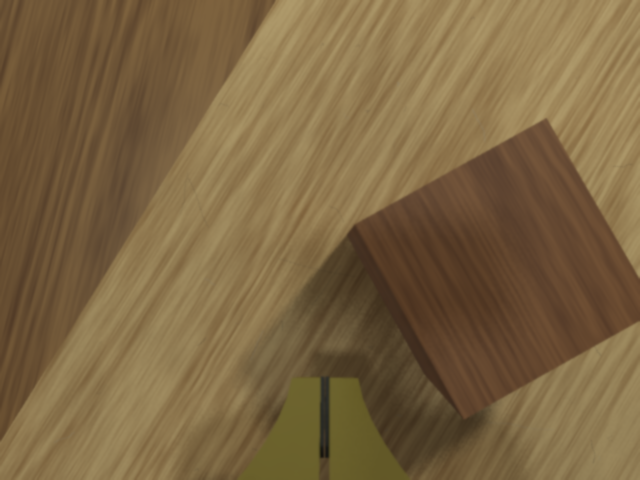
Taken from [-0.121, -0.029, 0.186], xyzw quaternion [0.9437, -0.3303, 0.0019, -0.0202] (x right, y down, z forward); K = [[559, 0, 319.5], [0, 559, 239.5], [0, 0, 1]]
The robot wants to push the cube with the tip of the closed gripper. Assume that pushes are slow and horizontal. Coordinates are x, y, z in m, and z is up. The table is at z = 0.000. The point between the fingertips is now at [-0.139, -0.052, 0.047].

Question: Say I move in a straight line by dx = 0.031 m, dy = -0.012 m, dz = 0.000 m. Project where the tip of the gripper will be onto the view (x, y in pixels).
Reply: [453, 340]

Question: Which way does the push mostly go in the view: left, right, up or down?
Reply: right

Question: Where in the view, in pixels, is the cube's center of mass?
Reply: [475, 266]

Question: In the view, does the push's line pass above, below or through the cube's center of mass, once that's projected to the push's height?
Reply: Below it

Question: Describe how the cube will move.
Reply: It slides, and turns counterclockwise by about 15° (seen from above).
